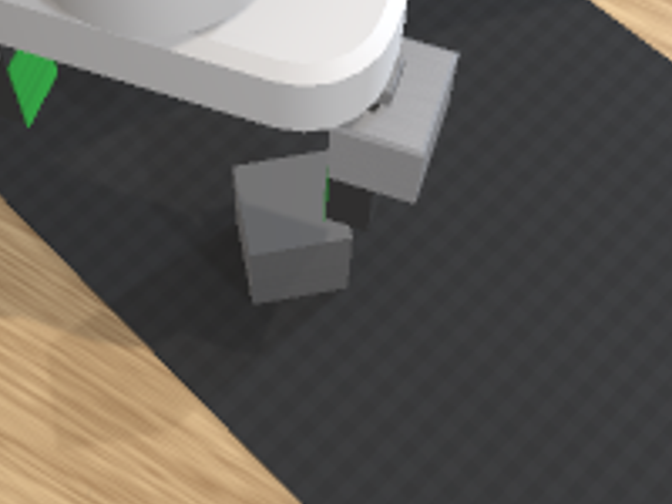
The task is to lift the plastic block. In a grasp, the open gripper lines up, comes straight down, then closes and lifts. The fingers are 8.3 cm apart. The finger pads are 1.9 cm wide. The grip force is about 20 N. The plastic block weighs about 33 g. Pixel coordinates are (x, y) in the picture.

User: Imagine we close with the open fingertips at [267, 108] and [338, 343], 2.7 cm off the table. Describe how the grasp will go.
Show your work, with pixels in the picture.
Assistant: Way in: clear.
The fingers overlap it by 1.1 cm from their tips.
Width at the pads: 3.1 cm
Once gripped, the pads press on it head-on.
Weight: about 33 g
Center of mass: [291, 228], 0.3 cm horizontally from the middle of where it's gripped
The pads can hold that.
Answer: It's held firmly, and lifts cleanly.
